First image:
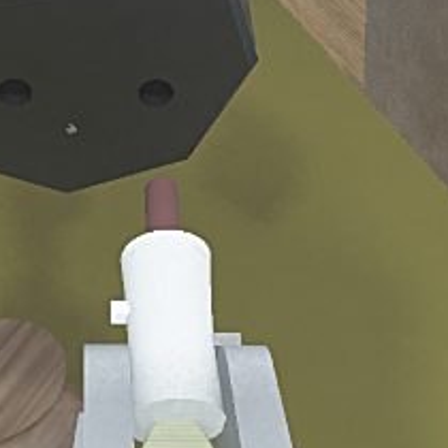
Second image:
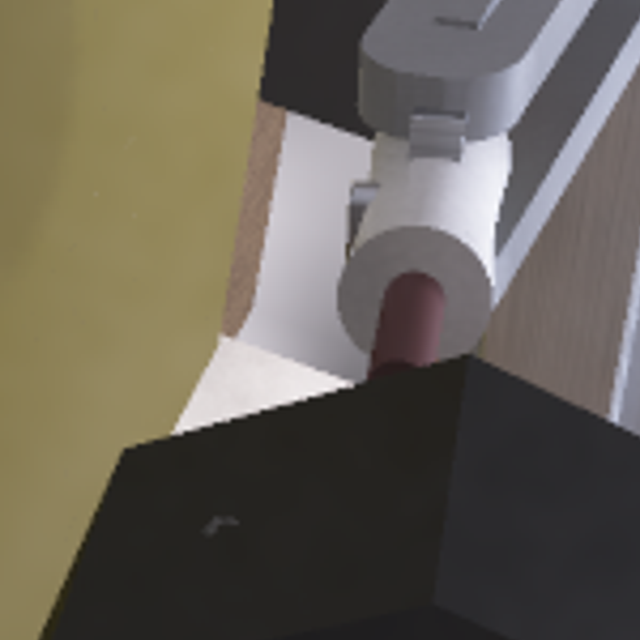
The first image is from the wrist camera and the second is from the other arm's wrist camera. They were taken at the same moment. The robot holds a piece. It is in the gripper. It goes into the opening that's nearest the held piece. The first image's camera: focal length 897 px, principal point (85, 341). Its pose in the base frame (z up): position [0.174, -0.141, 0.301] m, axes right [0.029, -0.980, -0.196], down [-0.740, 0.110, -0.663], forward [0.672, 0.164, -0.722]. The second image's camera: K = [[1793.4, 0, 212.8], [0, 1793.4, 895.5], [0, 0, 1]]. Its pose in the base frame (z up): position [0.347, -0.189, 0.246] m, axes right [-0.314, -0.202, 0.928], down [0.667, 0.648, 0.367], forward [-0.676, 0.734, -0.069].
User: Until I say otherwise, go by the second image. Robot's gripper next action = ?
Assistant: It's lined up and straight, so guide it straight in.
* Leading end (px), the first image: (161, 187)
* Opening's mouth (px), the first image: (155, 93)
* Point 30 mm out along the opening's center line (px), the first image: (168, 289)
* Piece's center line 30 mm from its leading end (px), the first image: (175, 422)
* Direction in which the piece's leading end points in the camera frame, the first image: [0.00, -0.83, 0.55]
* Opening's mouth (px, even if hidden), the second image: (365, 548)
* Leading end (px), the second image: (397, 389)
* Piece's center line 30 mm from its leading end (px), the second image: (440, 160)
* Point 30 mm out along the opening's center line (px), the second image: (419, 267)
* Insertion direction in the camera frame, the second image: [-0.17, 0.71, -0.68]
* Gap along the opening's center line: 15.8 mm
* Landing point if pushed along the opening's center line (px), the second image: (366, 550)
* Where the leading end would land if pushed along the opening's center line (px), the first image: (155, 92)
